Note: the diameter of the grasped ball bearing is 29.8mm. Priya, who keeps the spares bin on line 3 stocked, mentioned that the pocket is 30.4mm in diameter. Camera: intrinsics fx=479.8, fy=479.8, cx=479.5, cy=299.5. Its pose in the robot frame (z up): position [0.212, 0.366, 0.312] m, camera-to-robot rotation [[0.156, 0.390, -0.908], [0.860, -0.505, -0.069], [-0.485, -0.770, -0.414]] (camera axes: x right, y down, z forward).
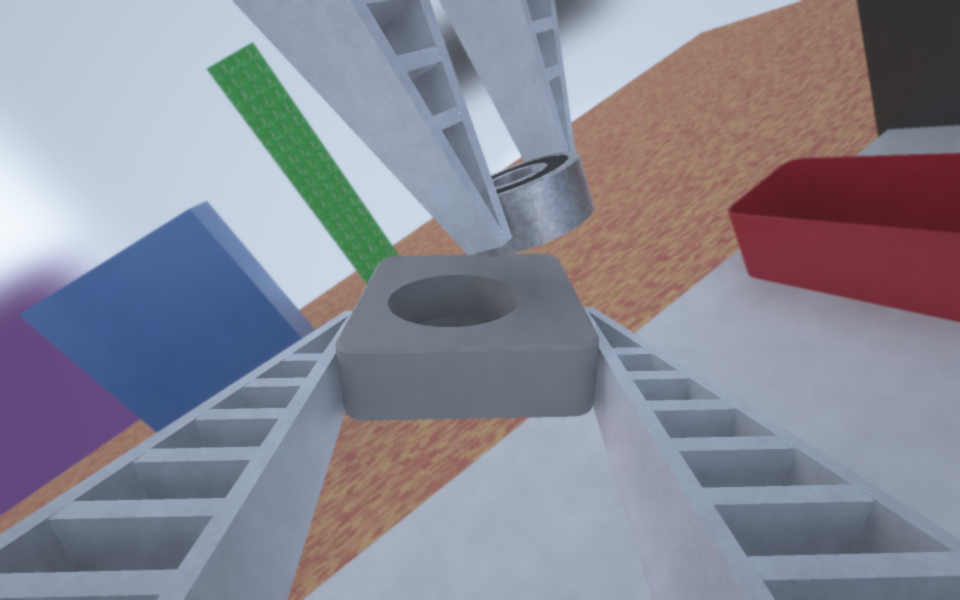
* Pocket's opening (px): (454, 297)
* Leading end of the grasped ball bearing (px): (529, 227)
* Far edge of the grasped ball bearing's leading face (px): (525, 212)
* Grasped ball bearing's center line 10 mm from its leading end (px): (515, 185)
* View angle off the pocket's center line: 67.0 deg
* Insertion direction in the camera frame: [0.01, 0.92, 0.40]
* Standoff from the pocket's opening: 15.2 mm
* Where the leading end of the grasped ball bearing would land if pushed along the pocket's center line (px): (527, 289)
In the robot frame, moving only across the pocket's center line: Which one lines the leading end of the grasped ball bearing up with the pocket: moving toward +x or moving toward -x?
+x
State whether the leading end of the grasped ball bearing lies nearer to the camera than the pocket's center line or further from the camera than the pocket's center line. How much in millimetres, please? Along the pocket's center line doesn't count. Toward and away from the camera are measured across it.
5.1 mm further
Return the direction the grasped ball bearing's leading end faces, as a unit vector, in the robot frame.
[0.06, -0.15, -0.99]
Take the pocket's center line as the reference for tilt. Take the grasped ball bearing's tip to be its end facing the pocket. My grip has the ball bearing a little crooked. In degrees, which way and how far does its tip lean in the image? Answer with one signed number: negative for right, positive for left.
-20.1°
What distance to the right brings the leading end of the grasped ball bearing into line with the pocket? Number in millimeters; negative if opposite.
-17.3
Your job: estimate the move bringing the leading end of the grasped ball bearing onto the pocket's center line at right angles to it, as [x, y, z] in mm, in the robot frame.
[1.9, -15.8, 8.6]
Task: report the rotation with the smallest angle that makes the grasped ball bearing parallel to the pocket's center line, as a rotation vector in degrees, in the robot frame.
[-20, 3, -2]
